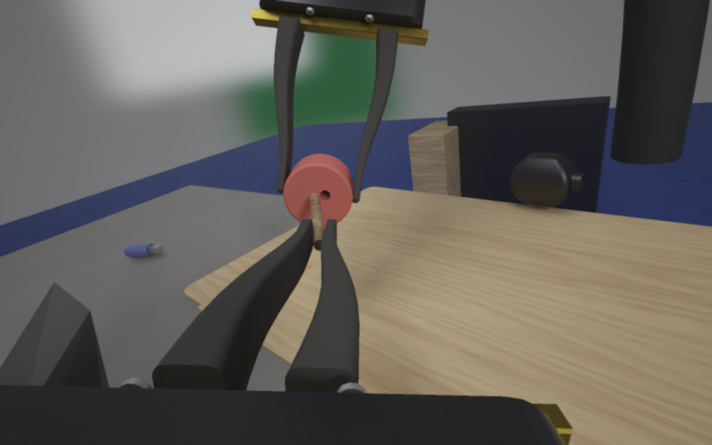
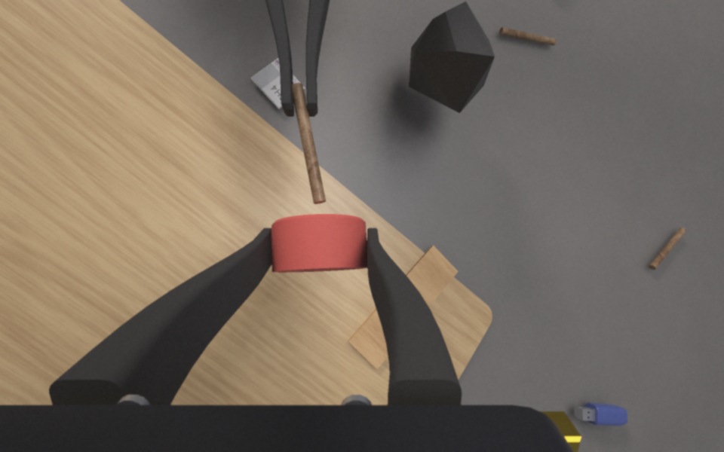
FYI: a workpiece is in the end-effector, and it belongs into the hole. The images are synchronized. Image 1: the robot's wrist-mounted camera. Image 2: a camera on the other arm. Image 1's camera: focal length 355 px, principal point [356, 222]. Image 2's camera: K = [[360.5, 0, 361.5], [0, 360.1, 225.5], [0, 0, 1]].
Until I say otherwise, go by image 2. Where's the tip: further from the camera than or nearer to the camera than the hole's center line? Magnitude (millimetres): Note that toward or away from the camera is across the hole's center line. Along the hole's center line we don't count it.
nearer, 2 mm

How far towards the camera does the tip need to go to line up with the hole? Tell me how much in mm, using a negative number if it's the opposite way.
-2

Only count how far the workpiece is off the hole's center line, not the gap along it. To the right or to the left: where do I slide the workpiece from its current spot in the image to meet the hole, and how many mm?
To the left, 5 mm

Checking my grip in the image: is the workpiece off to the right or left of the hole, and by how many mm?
Right, 5 mm

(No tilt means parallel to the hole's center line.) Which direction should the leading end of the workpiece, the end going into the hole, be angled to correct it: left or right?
left

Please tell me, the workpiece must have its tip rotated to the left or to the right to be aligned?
To the left.
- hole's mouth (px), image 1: [325, 195]
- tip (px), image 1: [314, 197]
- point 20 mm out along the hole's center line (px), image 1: [321, 209]
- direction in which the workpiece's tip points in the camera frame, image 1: [-0.14, -0.43, 0.89]
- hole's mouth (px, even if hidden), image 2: [309, 221]
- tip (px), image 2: [319, 202]
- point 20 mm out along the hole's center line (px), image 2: [308, 176]
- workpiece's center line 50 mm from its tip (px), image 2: [298, 94]
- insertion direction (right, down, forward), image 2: [0.05, 0.99, -0.15]
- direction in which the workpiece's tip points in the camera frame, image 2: [0.21, 0.97, -0.13]
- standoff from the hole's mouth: 8 mm
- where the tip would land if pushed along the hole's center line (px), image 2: [320, 220]
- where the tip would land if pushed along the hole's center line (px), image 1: [316, 192]

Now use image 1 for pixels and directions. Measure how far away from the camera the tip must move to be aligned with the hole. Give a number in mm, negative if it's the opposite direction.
0
